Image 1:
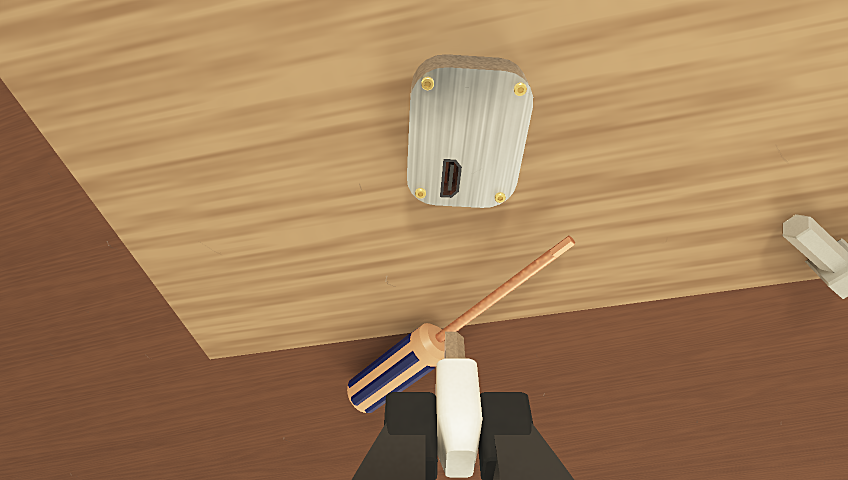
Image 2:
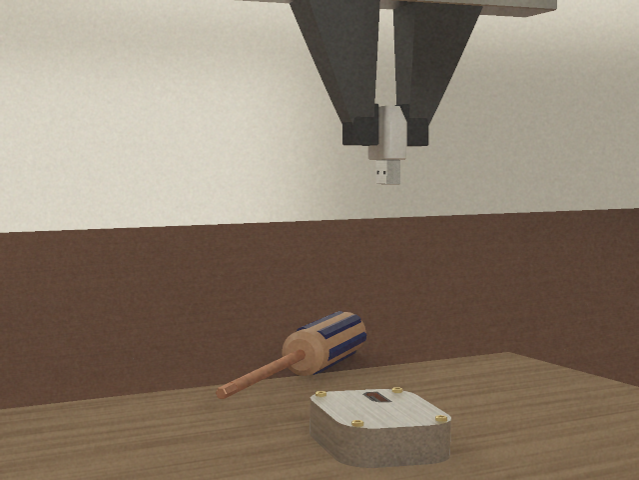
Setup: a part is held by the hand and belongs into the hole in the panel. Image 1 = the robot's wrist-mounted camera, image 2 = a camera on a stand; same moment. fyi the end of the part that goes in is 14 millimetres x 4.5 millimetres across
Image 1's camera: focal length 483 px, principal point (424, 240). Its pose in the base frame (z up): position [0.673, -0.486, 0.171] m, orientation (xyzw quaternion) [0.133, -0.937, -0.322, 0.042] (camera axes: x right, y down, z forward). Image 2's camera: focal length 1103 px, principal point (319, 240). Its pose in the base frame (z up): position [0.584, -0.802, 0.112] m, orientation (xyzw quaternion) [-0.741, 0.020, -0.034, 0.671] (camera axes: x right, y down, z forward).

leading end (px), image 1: (453, 349)
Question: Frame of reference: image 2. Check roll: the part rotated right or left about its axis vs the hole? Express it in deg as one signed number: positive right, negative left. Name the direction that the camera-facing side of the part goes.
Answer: 3
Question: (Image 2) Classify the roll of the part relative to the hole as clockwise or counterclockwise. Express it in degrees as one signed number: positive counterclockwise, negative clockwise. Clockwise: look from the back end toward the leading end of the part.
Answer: 3
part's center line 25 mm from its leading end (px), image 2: (387, 116)
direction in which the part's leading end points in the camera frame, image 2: [0.00, 1.00, 0.07]
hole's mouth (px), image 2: (376, 397)
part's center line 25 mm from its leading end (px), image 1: (459, 447)
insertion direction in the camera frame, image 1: [0.01, -0.61, 0.79]
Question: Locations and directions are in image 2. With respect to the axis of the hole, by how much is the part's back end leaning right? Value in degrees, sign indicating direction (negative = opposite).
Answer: -1
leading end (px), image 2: (386, 184)
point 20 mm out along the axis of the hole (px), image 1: (453, 209)
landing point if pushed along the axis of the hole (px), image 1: (444, 181)
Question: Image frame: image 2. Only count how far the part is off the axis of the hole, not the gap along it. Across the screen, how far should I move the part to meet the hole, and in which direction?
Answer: 1.7 mm to the left
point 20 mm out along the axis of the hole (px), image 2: (377, 344)
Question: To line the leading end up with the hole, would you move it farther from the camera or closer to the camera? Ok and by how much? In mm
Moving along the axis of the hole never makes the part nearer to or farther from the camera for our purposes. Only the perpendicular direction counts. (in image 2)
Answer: closer, 2.0 mm
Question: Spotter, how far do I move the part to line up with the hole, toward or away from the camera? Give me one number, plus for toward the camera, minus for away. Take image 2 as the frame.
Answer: +2.0 mm
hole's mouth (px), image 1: (450, 179)
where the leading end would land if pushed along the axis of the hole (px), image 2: (380, 396)
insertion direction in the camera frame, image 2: [-0.02, 0.99, 0.10]
